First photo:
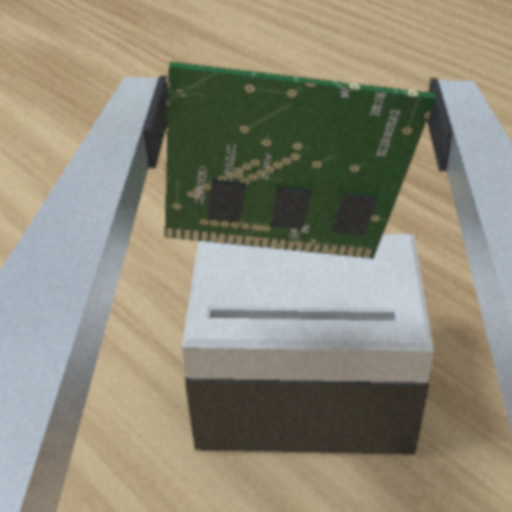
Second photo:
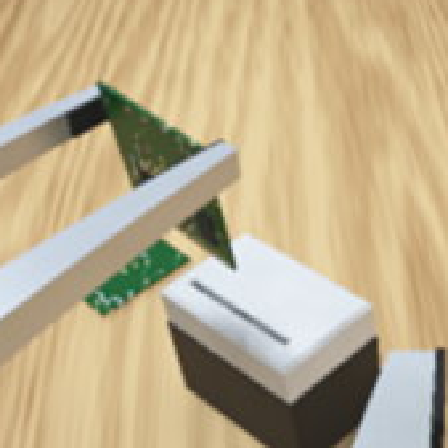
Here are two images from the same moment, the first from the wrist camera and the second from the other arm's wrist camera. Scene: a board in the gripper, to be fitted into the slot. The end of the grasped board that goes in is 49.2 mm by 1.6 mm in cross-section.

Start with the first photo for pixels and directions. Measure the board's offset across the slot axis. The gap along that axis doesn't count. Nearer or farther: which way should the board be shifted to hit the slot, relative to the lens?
Farther
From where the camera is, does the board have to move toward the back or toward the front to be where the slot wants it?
back
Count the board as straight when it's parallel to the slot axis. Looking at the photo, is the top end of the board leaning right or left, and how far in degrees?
Right, 7.7°
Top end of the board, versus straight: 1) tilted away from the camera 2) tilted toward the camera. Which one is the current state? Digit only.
2
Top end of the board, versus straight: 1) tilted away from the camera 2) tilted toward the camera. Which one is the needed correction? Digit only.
1
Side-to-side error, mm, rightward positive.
-8.2 mm
